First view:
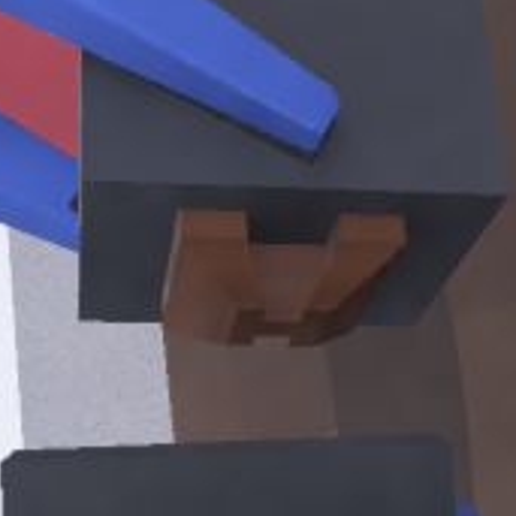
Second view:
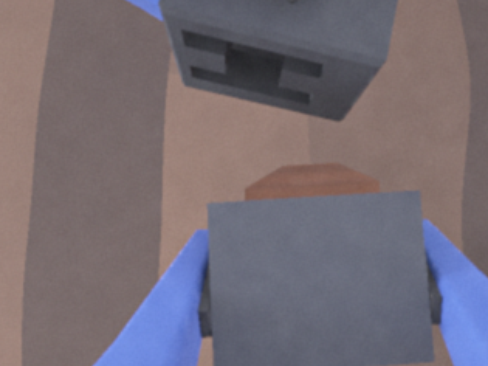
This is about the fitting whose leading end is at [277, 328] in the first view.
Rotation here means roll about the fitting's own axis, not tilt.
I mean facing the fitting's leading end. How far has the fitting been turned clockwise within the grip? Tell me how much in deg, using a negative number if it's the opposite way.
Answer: 1
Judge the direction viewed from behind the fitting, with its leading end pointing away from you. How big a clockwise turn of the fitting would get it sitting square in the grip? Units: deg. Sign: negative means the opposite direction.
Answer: 1
